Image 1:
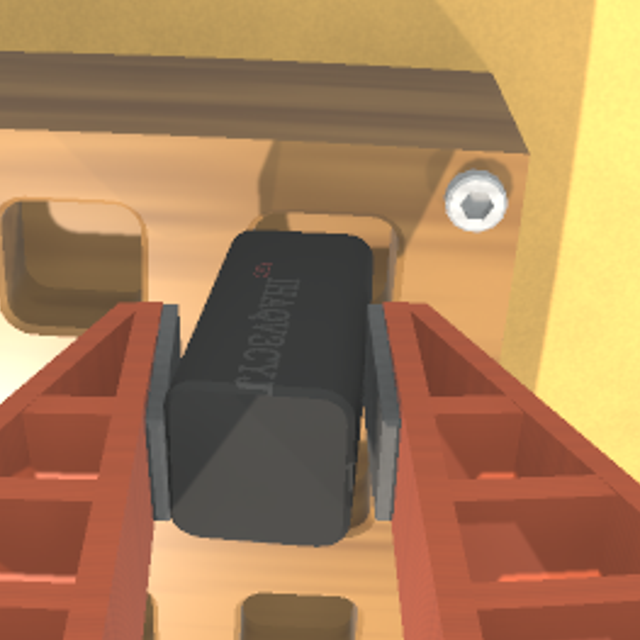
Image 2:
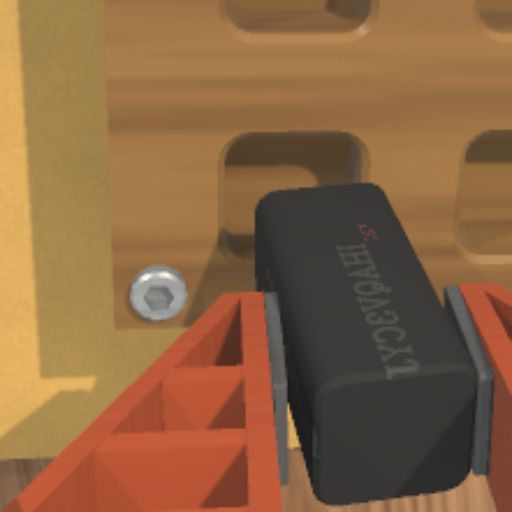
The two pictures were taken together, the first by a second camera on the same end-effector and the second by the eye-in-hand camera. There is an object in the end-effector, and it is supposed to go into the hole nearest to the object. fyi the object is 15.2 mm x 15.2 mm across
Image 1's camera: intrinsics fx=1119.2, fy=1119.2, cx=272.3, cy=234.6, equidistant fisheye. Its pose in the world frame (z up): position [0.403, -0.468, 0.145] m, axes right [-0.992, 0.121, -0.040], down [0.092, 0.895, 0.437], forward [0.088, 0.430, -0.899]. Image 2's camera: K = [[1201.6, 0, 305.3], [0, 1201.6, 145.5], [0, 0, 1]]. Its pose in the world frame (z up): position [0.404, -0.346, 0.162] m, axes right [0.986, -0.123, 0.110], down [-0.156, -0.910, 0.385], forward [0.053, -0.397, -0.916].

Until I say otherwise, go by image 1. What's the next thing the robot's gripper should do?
Swing the object's rear end 5° right and 5° away from the camera, pivoting on its tip. Turn it 2° clockwise, as seen from its rear end. Shift the object 2.3 mm right and 2.0 mm away from the camera. Then slide it straight in.
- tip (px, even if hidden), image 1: [300, 296]
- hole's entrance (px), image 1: [322, 283]
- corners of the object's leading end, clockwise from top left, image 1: [235, 231], [368, 238], [363, 358], [236, 350]
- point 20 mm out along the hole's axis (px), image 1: [322, 380]
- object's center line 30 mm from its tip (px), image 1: [264, 443]
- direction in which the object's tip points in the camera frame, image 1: [0.12, -0.36, 0.93]
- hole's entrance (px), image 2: [293, 201]
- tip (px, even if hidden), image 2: [319, 241]
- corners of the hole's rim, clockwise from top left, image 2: [225, 138], [364, 137], [357, 260], [224, 263]
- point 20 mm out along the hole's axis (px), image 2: [312, 283]
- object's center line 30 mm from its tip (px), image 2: [384, 409]
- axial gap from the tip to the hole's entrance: 6.7 mm
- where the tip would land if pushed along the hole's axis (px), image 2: [312, 215]
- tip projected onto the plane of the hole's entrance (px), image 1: [301, 267]

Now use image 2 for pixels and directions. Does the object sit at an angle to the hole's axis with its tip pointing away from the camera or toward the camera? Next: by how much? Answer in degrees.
toward, 6°

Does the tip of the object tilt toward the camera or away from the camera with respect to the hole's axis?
toward
